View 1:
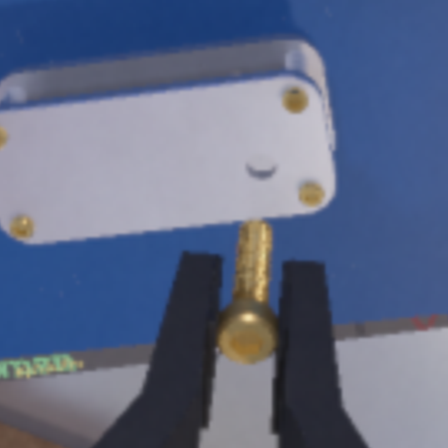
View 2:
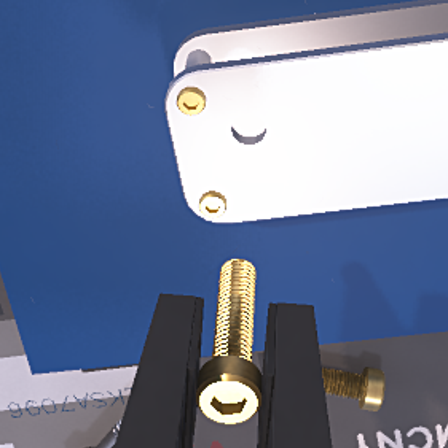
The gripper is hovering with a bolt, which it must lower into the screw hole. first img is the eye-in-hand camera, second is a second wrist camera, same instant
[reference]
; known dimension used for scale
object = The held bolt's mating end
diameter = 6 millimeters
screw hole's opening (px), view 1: (261, 166)
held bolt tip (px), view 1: (255, 231)
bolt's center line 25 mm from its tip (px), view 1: (247, 332)
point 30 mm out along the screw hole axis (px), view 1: (253, 264)
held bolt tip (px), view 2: (238, 271)
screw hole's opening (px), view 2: (248, 129)
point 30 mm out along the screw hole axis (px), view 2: (241, 224)
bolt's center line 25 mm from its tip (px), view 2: (229, 390)
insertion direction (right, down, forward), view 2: [0.03, -0.38, 0.92]
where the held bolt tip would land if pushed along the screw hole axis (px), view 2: (246, 167)
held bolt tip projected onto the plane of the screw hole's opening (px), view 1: (263, 132)

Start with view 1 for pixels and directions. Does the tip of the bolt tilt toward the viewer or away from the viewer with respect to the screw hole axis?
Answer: away

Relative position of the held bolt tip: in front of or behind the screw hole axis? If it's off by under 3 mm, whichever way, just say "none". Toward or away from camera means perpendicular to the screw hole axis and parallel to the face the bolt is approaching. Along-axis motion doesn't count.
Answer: in front

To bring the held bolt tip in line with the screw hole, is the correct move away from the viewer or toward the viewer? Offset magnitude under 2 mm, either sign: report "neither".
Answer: away
